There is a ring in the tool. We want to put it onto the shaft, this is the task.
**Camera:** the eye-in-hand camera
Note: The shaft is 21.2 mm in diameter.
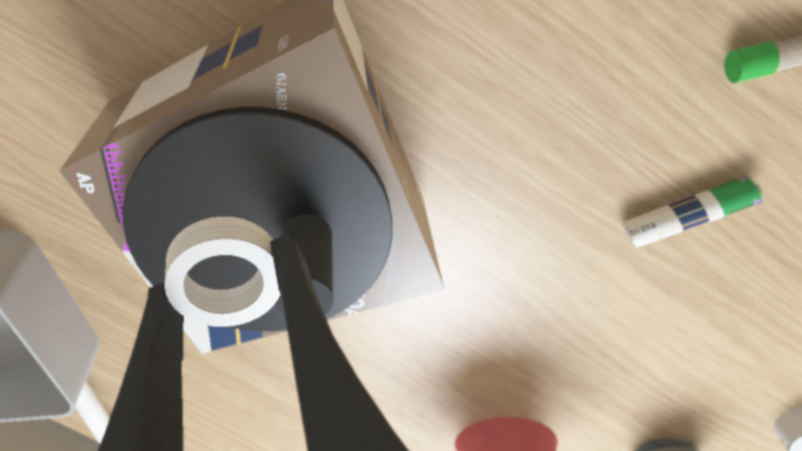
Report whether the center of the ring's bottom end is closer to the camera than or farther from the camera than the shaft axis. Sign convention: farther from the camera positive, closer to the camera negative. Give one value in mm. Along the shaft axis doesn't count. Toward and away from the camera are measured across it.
-38.4
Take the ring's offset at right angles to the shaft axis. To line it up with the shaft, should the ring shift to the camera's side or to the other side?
the other side
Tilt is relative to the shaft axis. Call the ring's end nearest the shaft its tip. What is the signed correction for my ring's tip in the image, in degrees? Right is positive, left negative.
10°
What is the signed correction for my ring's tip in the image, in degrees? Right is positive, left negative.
10°
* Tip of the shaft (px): (303, 300)
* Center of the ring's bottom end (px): (221, 261)
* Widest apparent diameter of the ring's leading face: 111 px
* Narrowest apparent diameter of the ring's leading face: 85 px
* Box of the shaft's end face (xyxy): [274, 278, 333, 320]
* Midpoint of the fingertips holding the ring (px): (224, 277)
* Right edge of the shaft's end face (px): (332, 303)
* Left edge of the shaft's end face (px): (274, 296)
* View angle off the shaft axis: 43 degrees
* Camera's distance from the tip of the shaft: 21.0 cm
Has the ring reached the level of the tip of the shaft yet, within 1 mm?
No
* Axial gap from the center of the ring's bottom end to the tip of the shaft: 29.4 mm
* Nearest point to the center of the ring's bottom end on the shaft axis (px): (300, 360)
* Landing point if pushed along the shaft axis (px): (234, 206)
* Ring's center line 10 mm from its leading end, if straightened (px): (216, 284)
